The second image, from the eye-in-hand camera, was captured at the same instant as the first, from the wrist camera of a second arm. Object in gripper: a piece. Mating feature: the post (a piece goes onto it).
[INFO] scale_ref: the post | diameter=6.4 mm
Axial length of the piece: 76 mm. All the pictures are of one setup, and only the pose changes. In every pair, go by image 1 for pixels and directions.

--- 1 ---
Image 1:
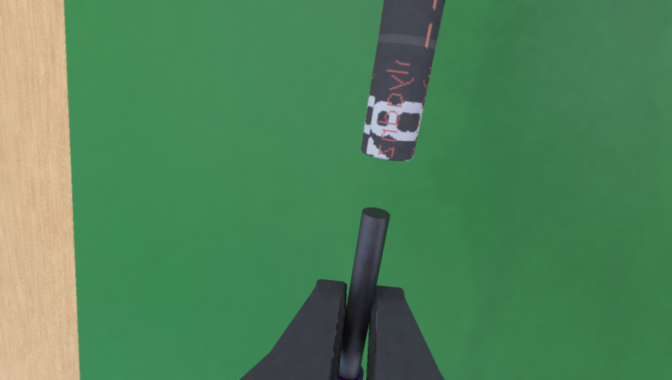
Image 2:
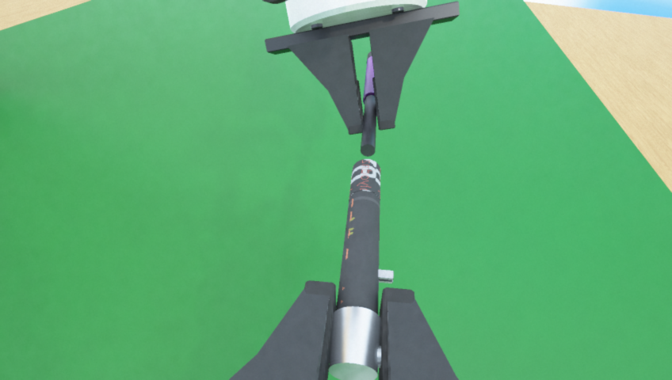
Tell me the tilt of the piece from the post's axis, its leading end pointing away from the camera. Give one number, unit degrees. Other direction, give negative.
0

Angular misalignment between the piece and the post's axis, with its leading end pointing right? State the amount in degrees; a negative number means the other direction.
0

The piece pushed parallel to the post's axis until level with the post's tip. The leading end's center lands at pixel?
[376, 212]

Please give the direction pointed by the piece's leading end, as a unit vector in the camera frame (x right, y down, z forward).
[-0.12, 0.94, 0.33]

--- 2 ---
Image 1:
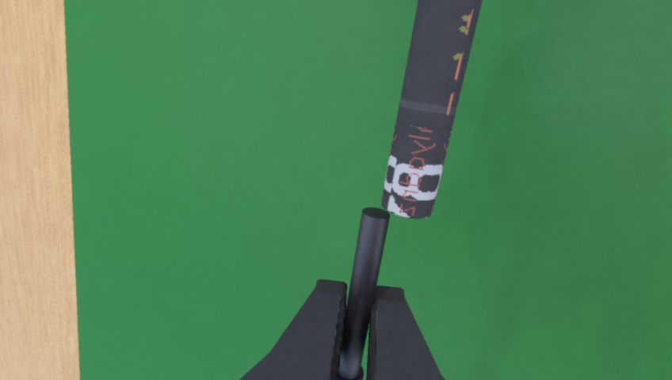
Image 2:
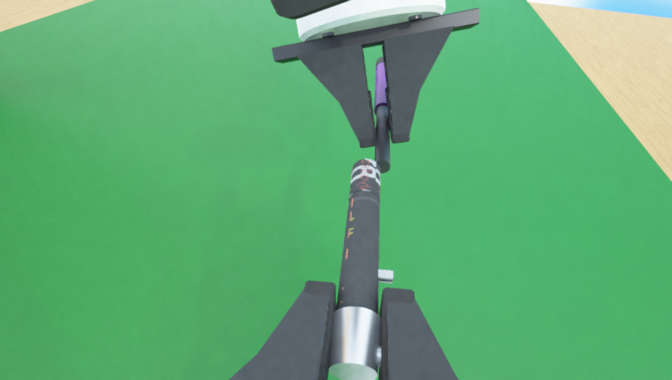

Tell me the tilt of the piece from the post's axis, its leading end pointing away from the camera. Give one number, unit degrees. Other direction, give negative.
0

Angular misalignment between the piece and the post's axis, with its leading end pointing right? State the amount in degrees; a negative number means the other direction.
0

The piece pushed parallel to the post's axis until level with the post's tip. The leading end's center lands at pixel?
[403, 219]

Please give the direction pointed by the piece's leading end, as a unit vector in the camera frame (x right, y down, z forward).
[-0.12, 0.94, 0.33]

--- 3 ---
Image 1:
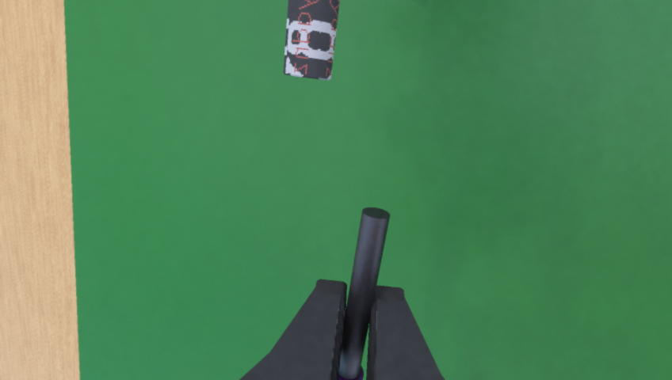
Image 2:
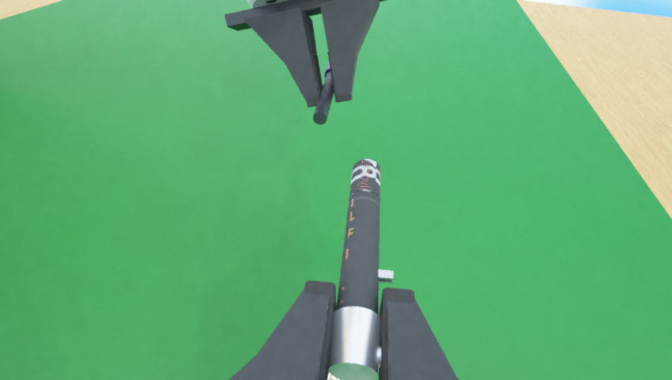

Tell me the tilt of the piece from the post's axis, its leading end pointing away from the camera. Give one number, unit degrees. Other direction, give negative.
0

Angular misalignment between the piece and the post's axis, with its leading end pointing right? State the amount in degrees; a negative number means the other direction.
0

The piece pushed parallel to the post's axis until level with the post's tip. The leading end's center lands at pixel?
[297, 184]

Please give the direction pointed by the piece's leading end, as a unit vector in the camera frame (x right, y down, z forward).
[-0.12, 0.94, 0.33]

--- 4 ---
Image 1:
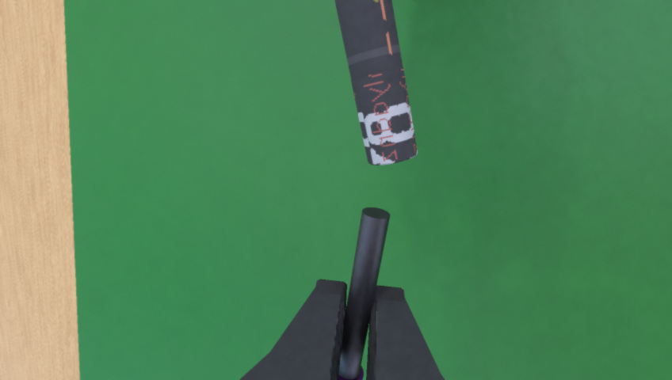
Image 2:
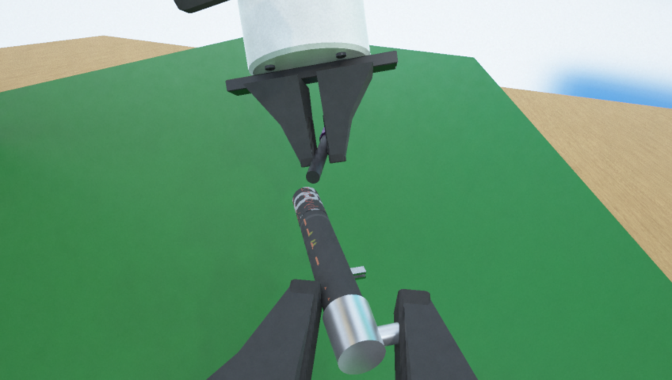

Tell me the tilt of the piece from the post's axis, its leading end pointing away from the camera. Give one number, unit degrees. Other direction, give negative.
0

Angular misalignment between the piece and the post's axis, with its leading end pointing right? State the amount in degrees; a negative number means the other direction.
20

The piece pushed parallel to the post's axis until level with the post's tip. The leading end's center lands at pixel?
[383, 208]

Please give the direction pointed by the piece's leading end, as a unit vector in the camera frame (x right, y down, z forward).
[0.22, 0.94, 0.26]

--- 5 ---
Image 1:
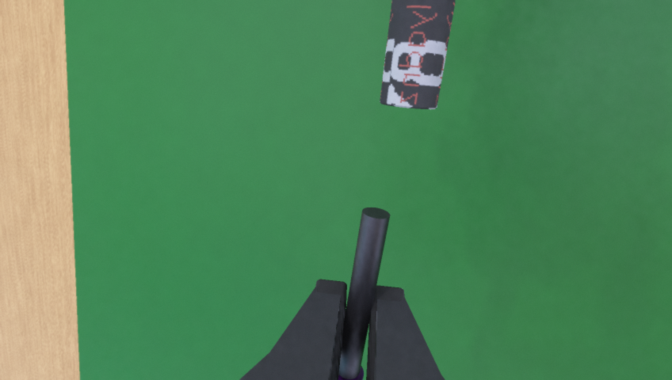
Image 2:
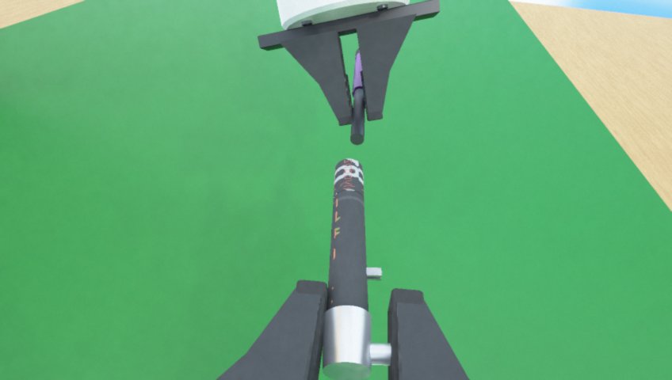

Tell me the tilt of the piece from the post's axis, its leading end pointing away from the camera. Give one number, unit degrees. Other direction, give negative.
0

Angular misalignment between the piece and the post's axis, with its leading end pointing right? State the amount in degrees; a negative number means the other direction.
3

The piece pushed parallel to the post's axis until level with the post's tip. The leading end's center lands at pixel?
[386, 216]

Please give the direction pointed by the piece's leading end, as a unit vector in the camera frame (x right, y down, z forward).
[-0.08, 0.94, 0.32]

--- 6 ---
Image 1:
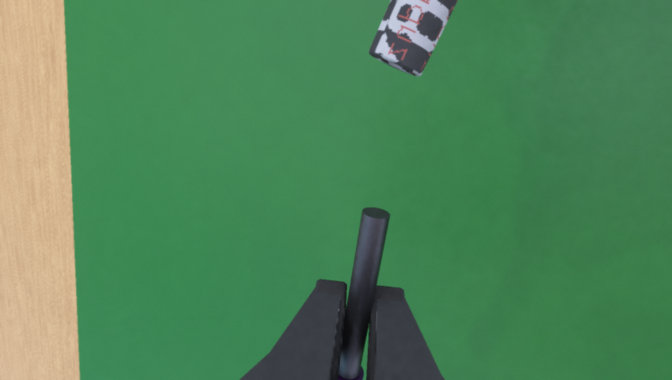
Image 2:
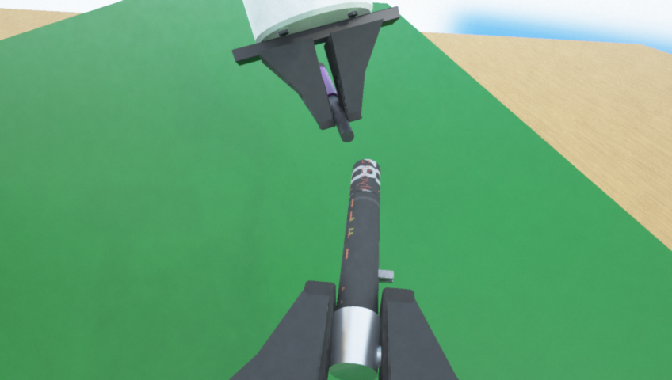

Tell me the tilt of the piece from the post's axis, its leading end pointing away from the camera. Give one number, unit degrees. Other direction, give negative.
-3

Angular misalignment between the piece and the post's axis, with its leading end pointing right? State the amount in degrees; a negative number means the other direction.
-16

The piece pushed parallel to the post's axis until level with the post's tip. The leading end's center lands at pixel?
[368, 212]

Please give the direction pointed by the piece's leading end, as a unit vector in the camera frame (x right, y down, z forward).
[-0.40, 0.87, 0.30]
